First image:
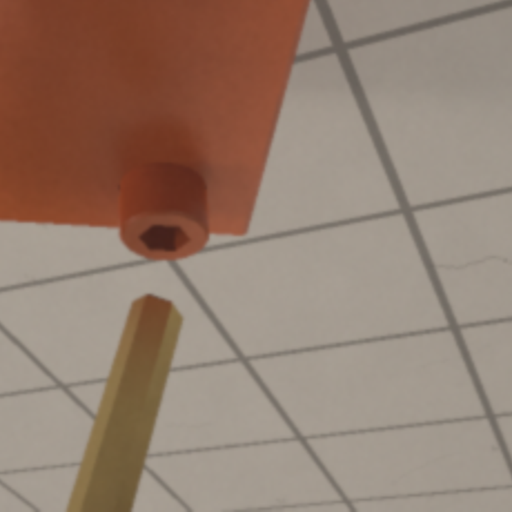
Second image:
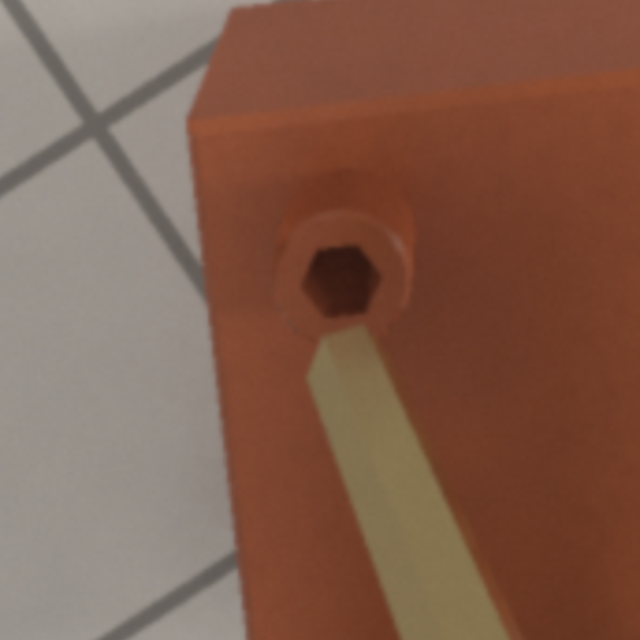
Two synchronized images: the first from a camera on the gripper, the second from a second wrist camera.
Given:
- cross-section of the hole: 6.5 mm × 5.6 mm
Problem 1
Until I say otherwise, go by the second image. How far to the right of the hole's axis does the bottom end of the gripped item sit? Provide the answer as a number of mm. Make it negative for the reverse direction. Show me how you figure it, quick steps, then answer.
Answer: Tip at [346, 363], hole at [341, 281]
Gap along the axis ≈ 9.4 mm
Pushed straight in, it lands at [355, 291]
Its miss has a component of 15.3 px to the right
Scale that way ≈ 12.8 px/mm
Offset = 15.3 / 12.8 = 1.2 mm
=> 1.2

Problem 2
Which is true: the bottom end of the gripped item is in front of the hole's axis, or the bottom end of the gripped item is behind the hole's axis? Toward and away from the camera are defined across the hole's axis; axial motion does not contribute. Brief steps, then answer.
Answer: The second image: tip at [346, 363], hole at [341, 281]
The first image: tip at [158, 306], hole at [164, 238]
Let g be the gap along the axis, d the offset away from the second image's camera, and s the offset to the right in the second image
s ≈ 1.2 mm
In the second image it looks 5.2 mm out along the axis: 0.49 g + 0.87 d - 0.01 s = 5.2
In the first image it looks 7.4 mm out along the axis: 0.85 g - 0.5 d - 0.18 s = 7.4
Solving: g = 9.4 mm, d = 0.7 mm
=> Behind

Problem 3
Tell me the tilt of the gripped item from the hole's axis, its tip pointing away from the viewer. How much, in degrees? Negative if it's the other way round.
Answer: 6
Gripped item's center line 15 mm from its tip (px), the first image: [120, 438]
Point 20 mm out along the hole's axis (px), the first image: [170, 406]
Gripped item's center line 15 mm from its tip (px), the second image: [397, 484]
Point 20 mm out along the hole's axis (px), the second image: [318, 447]
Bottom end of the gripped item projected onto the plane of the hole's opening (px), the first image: [156, 233]

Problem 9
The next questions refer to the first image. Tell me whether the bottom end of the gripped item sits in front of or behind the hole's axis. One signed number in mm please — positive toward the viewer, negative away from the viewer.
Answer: 1.0
